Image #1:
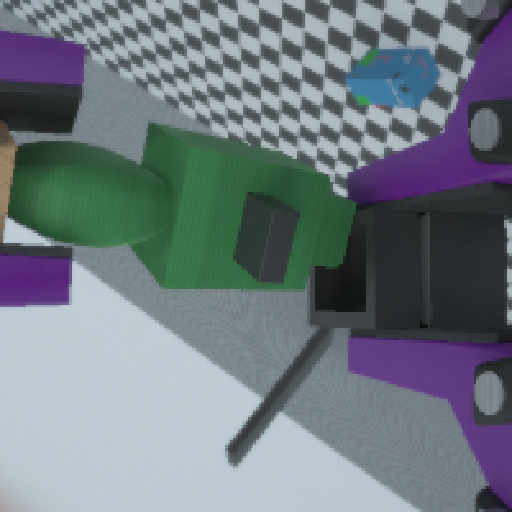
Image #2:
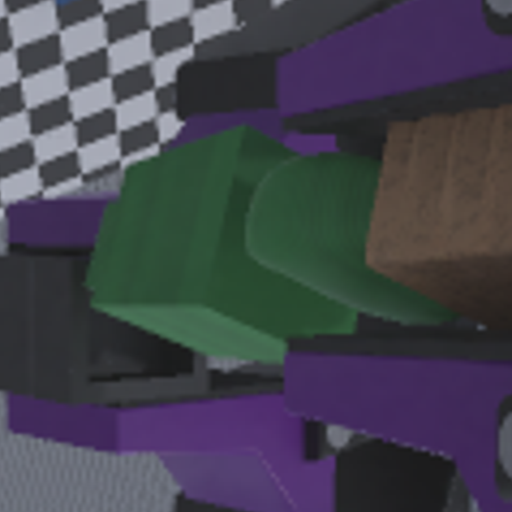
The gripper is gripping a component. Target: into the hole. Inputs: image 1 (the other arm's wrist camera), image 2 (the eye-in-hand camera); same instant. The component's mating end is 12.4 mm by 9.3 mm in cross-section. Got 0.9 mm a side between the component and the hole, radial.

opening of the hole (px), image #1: [338, 271]
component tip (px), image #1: [330, 222]
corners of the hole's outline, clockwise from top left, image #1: [314, 234], [365, 226], [365, 312], [314, 311]
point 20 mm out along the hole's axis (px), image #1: [201, 269]
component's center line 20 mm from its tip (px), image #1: [196, 204]
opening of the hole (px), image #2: [142, 328]
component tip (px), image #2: [134, 265]
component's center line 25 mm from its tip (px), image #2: [293, 249]
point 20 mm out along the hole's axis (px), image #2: [262, 339]
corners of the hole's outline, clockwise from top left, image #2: [87, 278], [193, 275], [193, 375], [87, 383]
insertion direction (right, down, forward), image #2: [-0.49, 0.01, 0.87]
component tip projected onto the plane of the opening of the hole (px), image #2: [132, 265]
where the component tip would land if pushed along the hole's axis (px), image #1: [333, 222]
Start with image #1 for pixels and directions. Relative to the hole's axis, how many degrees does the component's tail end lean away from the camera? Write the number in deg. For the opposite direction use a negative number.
-1
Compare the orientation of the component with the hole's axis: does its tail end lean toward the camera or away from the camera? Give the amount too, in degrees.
1 deg toward
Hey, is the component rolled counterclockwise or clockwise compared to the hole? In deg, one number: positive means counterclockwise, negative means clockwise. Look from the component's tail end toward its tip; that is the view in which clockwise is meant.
-21
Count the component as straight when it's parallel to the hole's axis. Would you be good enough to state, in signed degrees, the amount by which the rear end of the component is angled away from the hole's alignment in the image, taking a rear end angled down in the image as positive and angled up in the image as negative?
-5°
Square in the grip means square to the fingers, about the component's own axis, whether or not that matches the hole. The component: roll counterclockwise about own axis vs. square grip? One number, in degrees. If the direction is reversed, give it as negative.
-20
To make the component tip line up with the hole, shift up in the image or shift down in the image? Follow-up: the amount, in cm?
0.66 cm down
